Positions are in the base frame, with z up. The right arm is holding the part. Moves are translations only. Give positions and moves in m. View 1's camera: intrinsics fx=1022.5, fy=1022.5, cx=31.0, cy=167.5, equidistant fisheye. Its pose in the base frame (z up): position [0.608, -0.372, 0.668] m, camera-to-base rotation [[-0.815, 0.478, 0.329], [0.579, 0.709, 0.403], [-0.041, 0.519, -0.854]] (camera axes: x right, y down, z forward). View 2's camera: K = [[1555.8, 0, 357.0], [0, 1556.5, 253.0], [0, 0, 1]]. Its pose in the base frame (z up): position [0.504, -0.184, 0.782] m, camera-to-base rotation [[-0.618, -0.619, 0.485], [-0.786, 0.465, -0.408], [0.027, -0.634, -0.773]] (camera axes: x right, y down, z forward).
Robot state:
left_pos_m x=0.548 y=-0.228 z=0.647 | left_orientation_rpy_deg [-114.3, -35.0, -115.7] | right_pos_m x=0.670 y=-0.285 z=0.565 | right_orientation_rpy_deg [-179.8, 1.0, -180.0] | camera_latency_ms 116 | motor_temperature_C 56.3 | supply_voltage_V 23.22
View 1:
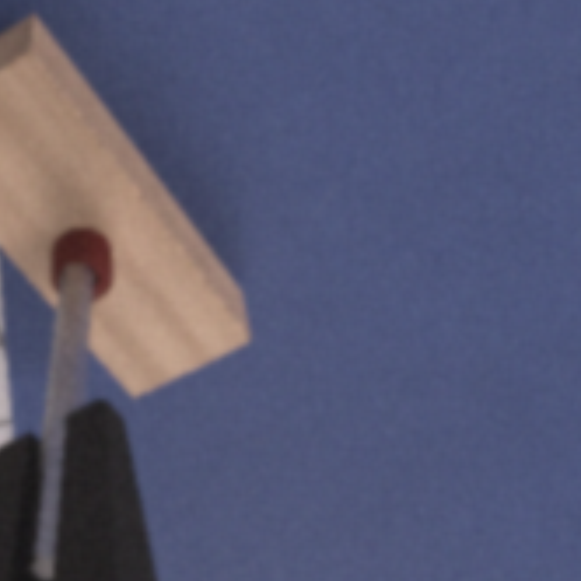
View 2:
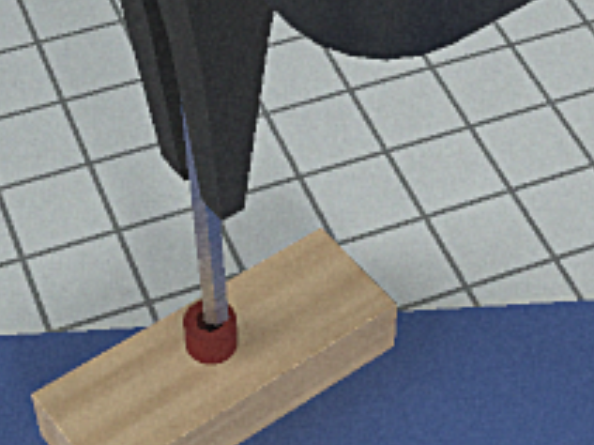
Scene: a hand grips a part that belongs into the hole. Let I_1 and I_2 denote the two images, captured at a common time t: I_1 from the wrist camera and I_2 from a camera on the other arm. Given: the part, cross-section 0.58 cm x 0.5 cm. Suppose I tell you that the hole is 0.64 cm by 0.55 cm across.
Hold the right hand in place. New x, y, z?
x=0.670 y=-0.285 z=0.565
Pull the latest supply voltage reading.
23.22 V
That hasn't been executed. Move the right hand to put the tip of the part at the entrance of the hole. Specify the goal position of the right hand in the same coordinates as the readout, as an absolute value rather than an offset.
x=0.670 y=-0.283 z=0.565
